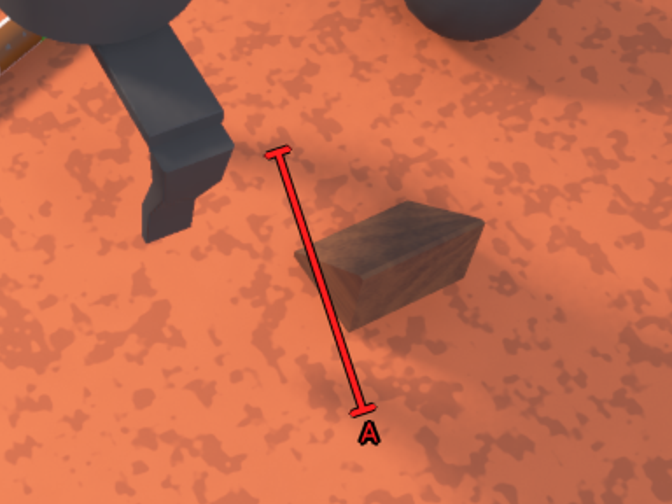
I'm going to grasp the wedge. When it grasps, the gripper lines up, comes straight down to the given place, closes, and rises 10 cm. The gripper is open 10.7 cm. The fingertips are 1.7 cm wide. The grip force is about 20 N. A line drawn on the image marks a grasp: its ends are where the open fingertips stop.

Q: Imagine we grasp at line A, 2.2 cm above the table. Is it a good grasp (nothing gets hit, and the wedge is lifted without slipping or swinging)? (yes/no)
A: no
